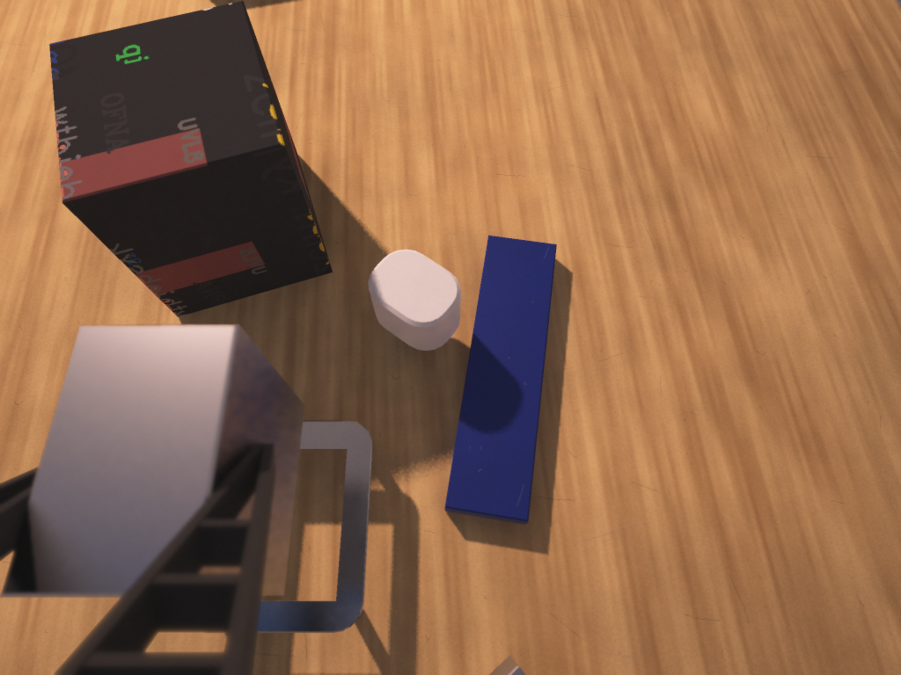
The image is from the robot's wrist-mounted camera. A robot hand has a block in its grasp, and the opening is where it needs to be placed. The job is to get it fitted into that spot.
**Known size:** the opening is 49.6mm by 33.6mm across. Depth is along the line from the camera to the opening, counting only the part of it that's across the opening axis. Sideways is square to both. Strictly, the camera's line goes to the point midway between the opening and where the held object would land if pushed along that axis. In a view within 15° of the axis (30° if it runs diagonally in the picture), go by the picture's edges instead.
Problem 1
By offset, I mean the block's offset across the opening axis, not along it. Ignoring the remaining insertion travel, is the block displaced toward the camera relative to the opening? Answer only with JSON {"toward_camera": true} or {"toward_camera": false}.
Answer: {"toward_camera": true}
